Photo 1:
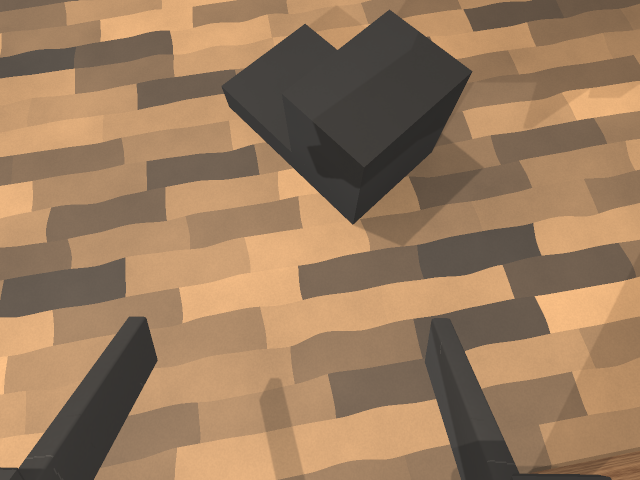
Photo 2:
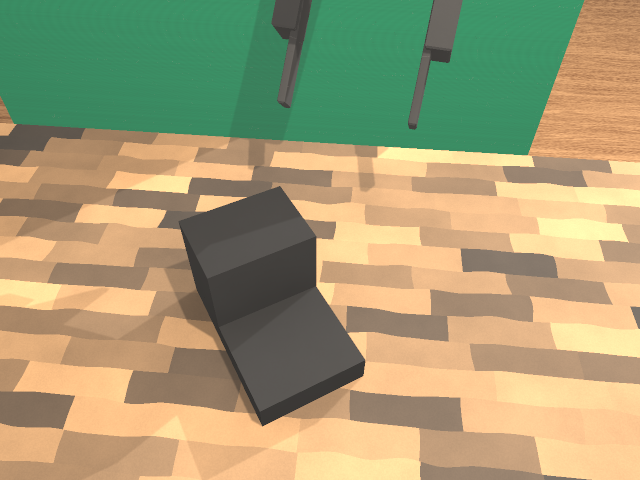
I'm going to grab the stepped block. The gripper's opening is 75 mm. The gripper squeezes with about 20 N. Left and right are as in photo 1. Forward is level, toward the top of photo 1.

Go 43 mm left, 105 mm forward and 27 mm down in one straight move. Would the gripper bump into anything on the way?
Yes
